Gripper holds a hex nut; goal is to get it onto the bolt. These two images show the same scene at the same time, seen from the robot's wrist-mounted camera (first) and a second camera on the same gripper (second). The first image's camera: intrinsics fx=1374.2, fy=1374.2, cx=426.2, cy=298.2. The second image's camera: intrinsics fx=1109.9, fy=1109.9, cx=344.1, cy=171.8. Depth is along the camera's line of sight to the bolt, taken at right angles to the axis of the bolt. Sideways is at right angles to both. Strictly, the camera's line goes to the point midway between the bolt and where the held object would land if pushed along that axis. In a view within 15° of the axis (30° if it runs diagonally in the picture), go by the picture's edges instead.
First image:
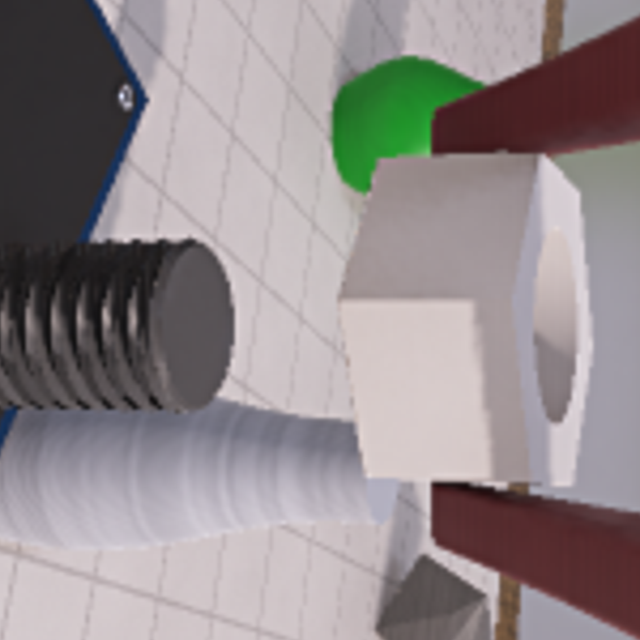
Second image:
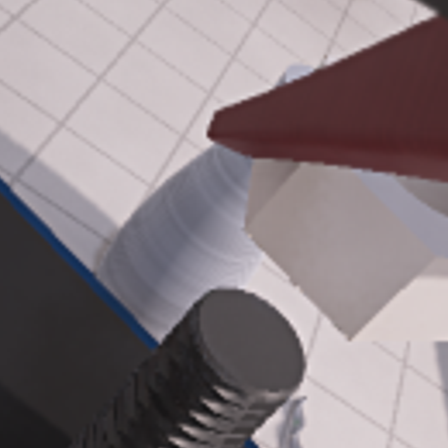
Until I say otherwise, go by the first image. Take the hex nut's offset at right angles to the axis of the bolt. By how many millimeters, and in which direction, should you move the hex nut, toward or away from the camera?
1 mm away from the camera
